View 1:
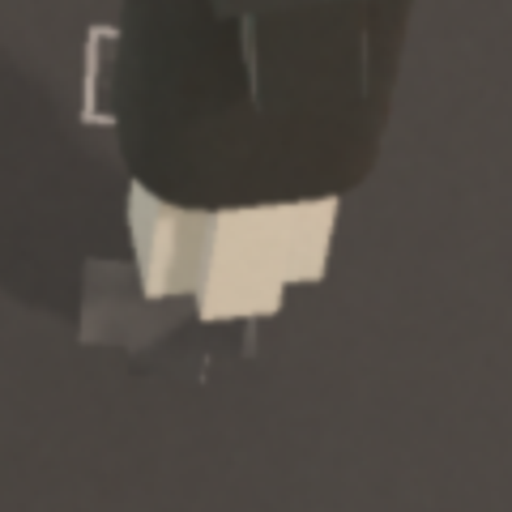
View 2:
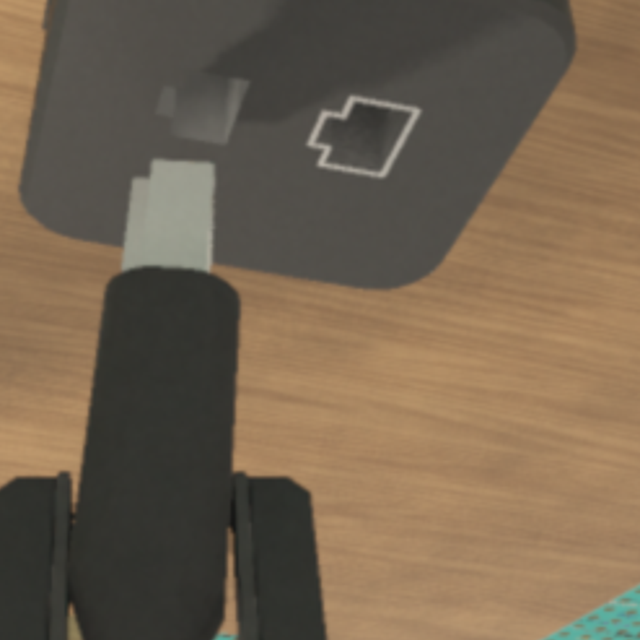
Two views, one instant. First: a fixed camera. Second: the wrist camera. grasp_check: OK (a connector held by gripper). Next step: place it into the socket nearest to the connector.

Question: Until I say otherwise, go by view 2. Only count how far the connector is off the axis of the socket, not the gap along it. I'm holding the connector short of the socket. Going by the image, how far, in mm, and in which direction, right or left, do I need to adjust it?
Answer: 2 mm, right

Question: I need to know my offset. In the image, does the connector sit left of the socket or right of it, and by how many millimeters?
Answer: Left of it, 2 mm

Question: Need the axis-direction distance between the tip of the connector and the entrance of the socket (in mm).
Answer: 10

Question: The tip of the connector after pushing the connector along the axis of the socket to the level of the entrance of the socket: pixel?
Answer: (189, 119)

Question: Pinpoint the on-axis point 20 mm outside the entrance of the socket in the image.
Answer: (198, 257)

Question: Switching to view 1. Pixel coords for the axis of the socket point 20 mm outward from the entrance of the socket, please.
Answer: (203, 141)

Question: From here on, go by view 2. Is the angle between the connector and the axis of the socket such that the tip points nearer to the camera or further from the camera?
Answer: Further

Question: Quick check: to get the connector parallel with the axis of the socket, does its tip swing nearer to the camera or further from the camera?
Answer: Nearer

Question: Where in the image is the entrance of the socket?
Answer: (207, 108)

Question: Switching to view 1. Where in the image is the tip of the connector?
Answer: (223, 247)

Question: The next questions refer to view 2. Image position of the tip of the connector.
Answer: (183, 193)

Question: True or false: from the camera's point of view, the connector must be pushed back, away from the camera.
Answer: False

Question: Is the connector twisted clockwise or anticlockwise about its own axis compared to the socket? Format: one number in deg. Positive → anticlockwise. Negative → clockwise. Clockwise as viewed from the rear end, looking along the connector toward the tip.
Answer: +12

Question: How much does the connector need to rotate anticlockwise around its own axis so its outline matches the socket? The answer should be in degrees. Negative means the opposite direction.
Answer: -12

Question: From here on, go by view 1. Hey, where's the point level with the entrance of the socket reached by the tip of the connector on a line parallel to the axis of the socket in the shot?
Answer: (205, 331)

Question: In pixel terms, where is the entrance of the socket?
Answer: (169, 307)

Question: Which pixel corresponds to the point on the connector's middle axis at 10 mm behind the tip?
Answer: (237, 164)

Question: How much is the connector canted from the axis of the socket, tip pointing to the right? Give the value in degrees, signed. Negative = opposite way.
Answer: +1

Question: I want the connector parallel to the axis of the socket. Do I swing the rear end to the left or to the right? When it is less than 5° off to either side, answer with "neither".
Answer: neither
